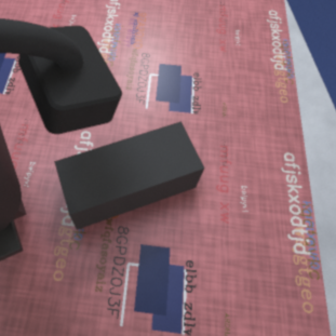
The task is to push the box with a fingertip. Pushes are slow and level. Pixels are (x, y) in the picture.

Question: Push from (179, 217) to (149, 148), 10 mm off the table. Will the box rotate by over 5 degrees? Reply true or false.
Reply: true

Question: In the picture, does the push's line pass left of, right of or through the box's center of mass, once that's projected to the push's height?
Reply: Right of it

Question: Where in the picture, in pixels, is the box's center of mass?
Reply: (129, 175)

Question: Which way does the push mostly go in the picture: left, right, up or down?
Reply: up
